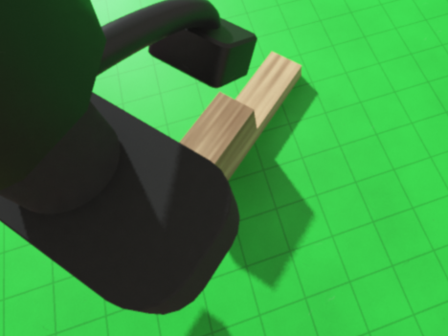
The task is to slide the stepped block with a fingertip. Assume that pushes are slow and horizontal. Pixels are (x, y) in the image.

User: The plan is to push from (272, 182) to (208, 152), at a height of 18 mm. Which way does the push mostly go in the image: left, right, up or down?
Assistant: left

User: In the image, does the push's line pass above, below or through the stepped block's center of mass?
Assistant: Below it

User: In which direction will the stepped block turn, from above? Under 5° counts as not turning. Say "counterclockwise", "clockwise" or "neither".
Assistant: clockwise
